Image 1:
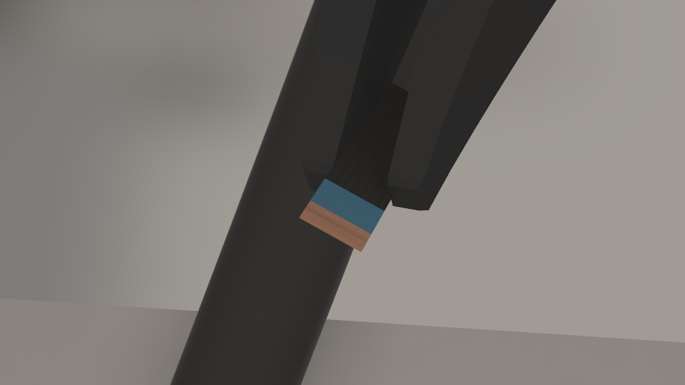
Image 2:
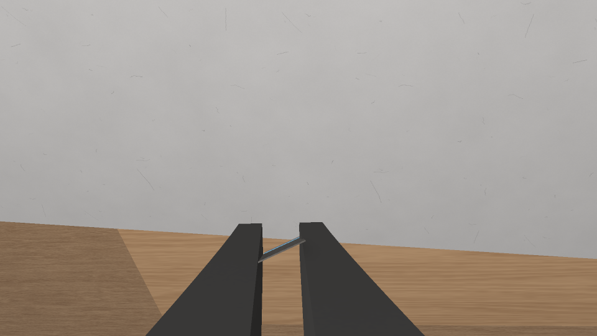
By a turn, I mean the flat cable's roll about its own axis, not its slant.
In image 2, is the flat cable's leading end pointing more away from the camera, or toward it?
Away
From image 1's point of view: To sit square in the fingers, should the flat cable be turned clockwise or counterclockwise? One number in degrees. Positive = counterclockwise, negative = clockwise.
+23
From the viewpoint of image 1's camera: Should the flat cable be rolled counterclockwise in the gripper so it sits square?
Yes
